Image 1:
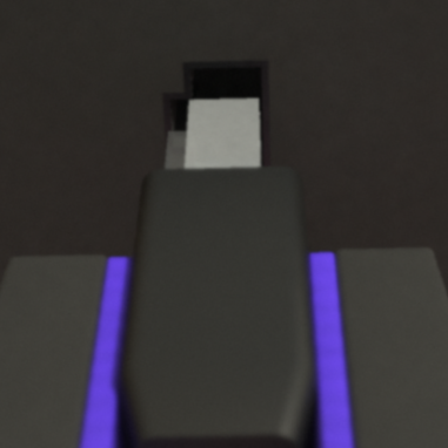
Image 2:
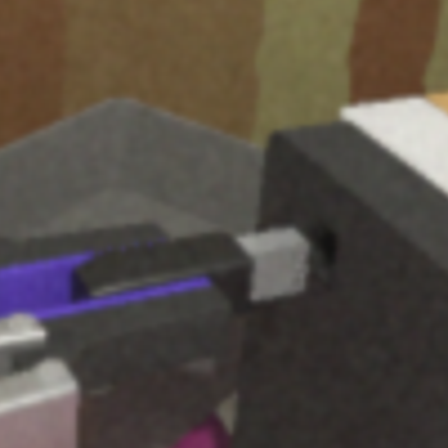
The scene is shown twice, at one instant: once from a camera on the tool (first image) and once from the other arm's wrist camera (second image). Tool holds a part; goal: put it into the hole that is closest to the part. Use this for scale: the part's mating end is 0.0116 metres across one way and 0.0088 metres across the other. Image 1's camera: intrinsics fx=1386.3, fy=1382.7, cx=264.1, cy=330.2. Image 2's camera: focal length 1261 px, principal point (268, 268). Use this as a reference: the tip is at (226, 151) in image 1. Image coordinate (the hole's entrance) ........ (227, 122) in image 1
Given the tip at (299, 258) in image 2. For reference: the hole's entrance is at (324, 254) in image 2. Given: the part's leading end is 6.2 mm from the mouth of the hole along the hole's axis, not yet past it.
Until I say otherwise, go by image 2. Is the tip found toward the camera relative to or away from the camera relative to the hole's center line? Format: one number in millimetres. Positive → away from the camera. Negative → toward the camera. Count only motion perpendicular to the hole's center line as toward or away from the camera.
0
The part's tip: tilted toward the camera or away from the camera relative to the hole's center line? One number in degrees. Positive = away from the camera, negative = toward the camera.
0
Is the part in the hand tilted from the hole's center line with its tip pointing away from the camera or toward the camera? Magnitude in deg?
0°
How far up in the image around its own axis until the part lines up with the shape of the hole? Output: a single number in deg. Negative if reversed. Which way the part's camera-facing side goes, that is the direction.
0
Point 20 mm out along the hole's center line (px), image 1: (225, 224)
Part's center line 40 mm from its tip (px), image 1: (220, 409)
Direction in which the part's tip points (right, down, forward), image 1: [-0.01, -0.59, 0.81]
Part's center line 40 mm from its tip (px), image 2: (125, 293)
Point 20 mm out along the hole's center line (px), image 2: (242, 270)
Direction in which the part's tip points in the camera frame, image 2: [0.86, -0.17, 0.47]
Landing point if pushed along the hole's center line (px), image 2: (324, 253)
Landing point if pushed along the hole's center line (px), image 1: (226, 122)
